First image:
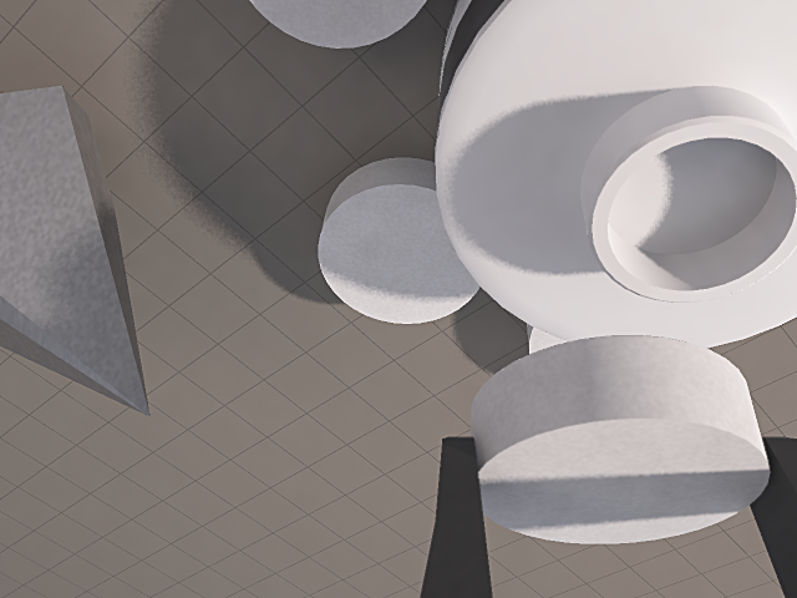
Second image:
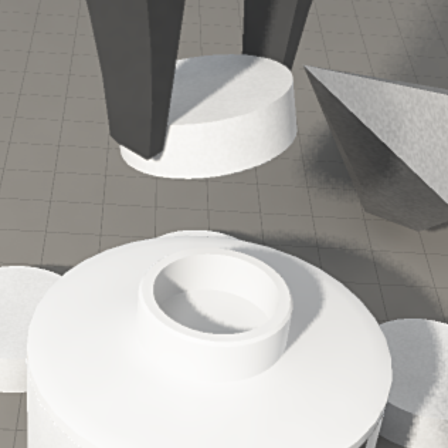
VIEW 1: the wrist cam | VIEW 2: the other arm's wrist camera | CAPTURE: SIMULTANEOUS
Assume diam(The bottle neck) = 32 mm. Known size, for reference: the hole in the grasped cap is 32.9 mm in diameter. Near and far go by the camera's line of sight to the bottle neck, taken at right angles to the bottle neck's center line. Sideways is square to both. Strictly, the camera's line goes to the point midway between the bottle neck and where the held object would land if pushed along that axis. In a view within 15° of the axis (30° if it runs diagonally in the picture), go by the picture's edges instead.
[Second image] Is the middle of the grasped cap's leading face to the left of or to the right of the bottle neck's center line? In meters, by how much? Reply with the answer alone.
left, 0.0052 m
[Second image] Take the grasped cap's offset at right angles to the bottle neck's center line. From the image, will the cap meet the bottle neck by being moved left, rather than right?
No
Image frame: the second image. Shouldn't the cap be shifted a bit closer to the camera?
Yes
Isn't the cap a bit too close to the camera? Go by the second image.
No
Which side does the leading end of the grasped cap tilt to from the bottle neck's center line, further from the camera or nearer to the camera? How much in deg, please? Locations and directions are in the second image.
nearer, 6.4 degrees
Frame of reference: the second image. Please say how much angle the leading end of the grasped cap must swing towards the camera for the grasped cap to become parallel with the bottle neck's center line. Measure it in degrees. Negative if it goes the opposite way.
-6.4
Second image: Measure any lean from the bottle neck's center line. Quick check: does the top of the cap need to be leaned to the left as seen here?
No.
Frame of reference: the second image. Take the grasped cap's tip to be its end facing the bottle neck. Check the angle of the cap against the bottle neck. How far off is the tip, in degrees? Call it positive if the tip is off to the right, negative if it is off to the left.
+12.2°
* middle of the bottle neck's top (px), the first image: (700, 219)
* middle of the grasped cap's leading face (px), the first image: (605, 411)
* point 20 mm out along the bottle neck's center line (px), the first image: (734, 306)
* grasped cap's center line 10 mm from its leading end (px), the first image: (614, 479)
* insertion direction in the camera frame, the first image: [0.07, -0.63, 0.78]
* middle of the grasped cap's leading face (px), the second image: (208, 139)
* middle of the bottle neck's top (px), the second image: (216, 292)
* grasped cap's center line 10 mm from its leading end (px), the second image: (202, 94)
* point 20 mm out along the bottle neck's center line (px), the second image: (226, 212)
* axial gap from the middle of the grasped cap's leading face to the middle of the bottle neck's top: 0.0232 m
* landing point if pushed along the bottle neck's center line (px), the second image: (198, 230)
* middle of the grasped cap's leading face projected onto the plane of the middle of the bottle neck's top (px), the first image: (586, 304)
